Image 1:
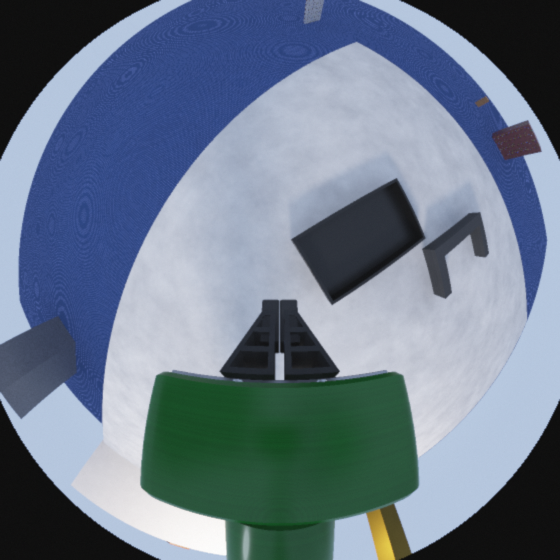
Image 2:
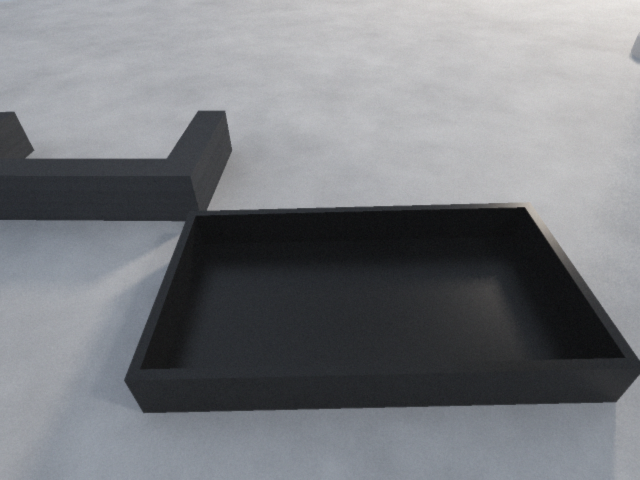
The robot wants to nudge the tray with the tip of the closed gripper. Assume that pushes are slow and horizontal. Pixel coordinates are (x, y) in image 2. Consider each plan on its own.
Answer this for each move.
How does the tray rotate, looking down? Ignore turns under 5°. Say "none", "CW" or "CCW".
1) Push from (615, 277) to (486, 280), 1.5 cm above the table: none
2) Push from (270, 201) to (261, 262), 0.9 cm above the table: CCW
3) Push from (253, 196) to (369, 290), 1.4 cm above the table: CCW
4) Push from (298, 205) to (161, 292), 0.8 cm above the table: CCW
